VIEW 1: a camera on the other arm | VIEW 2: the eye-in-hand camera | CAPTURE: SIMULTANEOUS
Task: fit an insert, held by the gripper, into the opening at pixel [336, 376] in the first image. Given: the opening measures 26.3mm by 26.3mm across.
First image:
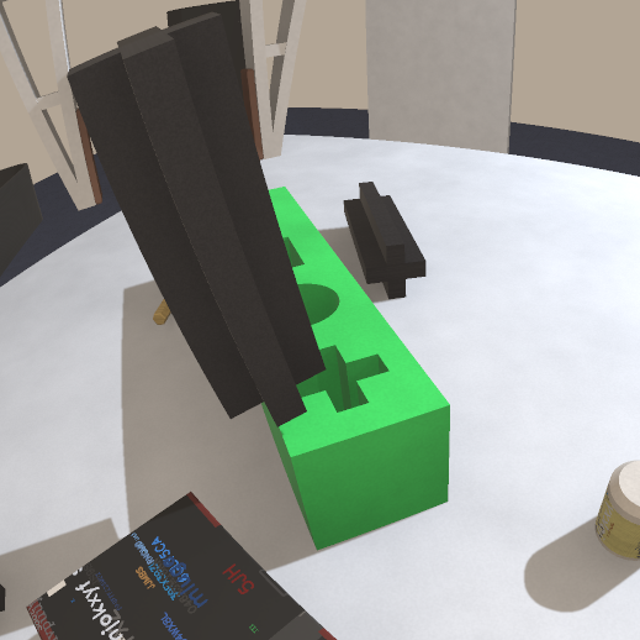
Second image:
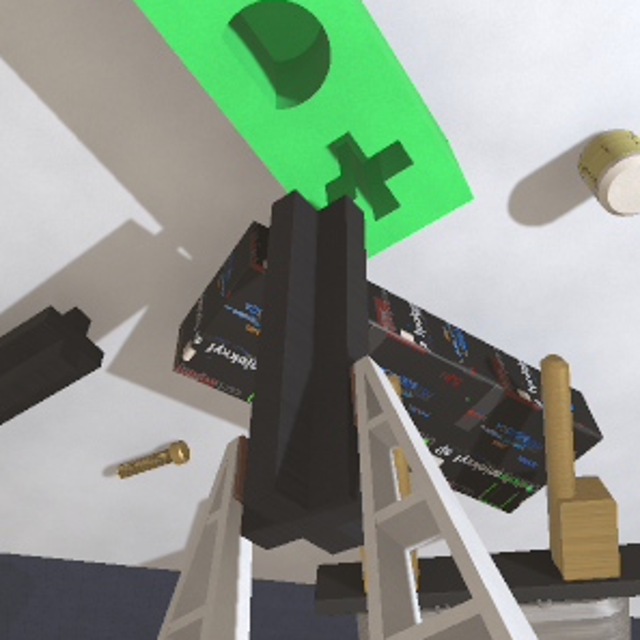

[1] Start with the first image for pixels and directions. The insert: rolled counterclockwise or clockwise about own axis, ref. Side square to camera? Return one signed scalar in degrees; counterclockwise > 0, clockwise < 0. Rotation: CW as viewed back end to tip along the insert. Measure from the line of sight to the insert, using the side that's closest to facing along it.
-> +3
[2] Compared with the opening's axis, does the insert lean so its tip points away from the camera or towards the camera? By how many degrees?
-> Away, 7°
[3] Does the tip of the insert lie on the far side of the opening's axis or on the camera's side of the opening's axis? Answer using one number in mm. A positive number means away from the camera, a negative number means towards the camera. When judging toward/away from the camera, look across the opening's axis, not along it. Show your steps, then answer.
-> The first image: tip at (273,384), opening at (336,376)
The second image: tip at (315,226), opening at (362,178)
Let g be the gap along the axis, d the offset away from the first image's camera, and s the offset to the right in the first image
s ≈ -15.8 mm
In the first image it looks 0.3 mm out along the axis: 0.78 g + 0.62 d + 0.04 s = 0.3
In the second image it looks 9.5 mm out along the axis: 0.48 g - 0.86 d - 0.18 s = 9.5
Solving: g = 5.1 mm, d = -4.9 mm
So: -4.9
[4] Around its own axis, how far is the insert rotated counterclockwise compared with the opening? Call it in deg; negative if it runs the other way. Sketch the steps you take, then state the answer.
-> Across its tip, its midline runs from (225,408) to (319,360)
Matched to the opening, that would run from (224,405) to (321,363)
So it's rolled about 5° counterclockwise
So: +5
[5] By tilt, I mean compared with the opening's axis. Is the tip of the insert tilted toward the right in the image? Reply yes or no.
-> yes
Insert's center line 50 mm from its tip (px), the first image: (198,206)
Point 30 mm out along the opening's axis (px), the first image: (322,272)
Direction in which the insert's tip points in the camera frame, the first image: [0.07, 0.67, 0.74]
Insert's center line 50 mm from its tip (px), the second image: (310,380)
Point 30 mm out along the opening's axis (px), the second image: (375,240)
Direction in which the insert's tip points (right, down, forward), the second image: [0.03, -0.72, 0.70]
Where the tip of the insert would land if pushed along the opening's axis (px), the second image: (314,216)
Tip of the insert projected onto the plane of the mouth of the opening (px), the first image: (276,400)
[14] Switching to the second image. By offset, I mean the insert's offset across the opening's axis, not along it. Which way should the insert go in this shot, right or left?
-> It should go right.
